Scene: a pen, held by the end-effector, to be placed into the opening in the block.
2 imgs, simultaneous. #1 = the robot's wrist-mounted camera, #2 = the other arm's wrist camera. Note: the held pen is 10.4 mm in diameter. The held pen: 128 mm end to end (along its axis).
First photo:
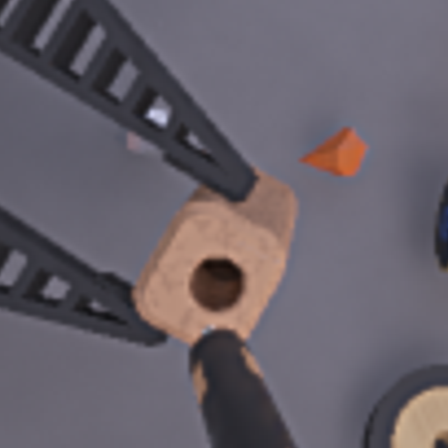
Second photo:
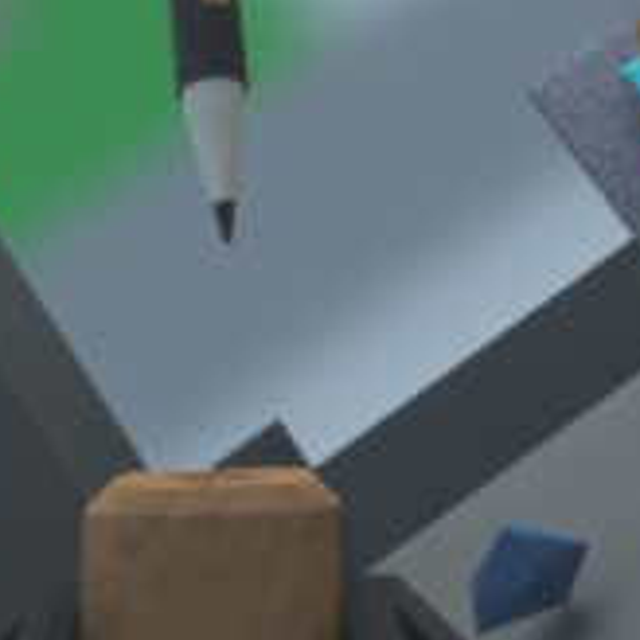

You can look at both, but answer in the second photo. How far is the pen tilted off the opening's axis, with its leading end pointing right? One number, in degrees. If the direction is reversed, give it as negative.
6
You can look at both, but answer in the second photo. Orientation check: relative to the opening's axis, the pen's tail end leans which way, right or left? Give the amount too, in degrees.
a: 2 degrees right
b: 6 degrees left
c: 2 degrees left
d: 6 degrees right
b
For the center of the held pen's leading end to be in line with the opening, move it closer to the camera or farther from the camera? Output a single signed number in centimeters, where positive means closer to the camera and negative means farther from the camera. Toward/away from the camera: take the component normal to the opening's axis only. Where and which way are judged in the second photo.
0.19
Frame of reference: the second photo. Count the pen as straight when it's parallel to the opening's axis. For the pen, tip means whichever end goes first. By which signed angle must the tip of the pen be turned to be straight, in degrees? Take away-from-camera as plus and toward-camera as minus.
+9°
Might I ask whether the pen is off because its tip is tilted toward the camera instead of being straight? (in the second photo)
Yes
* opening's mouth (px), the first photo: (216, 284)
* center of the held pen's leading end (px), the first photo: (207, 328)
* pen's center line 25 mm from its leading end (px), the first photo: (220, 363)
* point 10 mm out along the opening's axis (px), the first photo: (211, 295)
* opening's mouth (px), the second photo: (215, 475)
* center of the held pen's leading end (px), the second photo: (227, 243)
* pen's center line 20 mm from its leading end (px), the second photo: (214, 103)
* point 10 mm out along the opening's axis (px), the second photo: (217, 388)
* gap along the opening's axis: 2.80 cm
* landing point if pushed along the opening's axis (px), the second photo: (224, 474)
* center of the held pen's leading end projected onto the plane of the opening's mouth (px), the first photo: (221, 293)
